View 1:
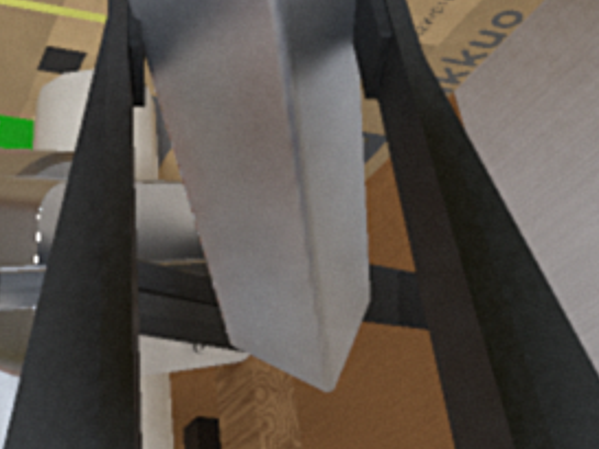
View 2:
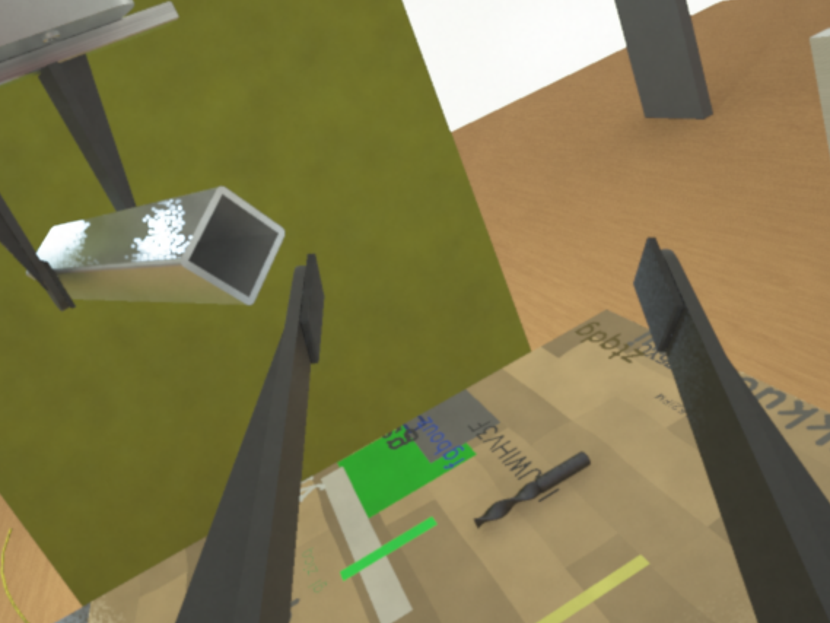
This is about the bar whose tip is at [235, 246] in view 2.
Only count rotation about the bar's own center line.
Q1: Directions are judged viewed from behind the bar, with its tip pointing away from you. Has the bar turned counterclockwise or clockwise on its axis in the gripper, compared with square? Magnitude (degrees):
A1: 30.4 degrees clockwise
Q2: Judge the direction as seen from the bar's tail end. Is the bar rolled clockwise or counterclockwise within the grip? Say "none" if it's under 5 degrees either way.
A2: Clockwise
